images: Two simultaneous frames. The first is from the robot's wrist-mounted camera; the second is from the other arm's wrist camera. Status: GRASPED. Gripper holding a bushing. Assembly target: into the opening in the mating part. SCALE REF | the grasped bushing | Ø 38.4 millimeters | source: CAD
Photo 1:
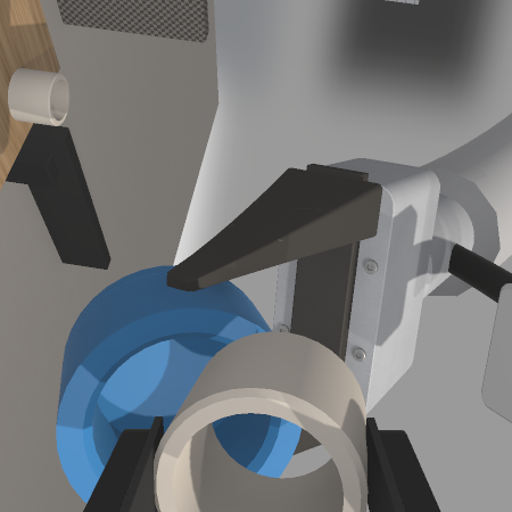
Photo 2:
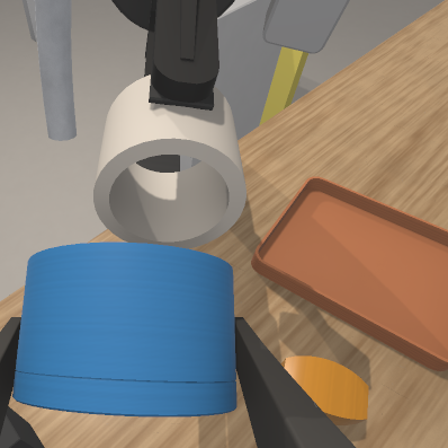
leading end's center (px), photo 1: [278, 415]
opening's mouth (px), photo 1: [186, 425]
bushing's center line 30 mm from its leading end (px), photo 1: [256, 492]
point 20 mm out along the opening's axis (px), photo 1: [198, 473]
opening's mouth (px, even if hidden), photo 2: [130, 272]
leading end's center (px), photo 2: [168, 203]
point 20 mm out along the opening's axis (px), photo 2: [132, 208]
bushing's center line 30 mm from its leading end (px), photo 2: [168, 134]
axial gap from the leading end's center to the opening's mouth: 14.2 mm
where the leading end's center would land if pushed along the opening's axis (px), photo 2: [167, 257]
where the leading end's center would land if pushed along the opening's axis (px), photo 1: [262, 386]

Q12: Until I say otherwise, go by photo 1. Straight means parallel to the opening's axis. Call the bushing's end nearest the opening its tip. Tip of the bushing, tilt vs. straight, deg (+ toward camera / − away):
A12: -10°

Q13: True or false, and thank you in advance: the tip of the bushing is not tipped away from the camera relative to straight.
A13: False

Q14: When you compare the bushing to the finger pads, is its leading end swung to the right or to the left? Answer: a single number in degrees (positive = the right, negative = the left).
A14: 8

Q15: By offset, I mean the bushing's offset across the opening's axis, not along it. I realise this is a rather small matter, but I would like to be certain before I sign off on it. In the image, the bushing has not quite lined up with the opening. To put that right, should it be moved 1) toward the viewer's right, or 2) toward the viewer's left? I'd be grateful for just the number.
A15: 2

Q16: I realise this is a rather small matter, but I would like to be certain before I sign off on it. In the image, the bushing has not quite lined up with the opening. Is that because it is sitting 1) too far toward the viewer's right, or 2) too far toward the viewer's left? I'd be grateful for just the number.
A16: 1

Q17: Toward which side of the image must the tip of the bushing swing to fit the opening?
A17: Left

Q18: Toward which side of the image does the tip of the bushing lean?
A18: Right

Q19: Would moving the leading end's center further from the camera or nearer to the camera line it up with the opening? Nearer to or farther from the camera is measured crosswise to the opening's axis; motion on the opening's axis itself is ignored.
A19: further

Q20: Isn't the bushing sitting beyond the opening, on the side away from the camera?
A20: No

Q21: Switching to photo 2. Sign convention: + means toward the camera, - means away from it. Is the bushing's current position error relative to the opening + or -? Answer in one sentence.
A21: The error is +.

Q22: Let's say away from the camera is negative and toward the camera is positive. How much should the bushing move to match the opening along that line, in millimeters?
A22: -17.5 mm
